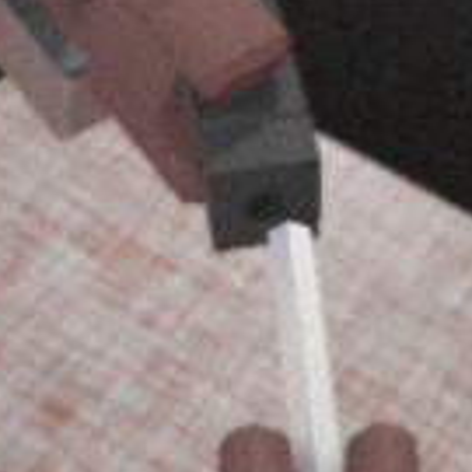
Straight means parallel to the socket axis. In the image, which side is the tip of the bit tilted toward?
Right
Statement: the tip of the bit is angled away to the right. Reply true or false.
true
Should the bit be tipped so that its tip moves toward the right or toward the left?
Its tip should move toward the left.
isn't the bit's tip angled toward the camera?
no
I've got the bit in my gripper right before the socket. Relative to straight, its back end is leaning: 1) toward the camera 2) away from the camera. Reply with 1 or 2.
1
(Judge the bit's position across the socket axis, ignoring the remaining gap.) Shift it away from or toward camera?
Away
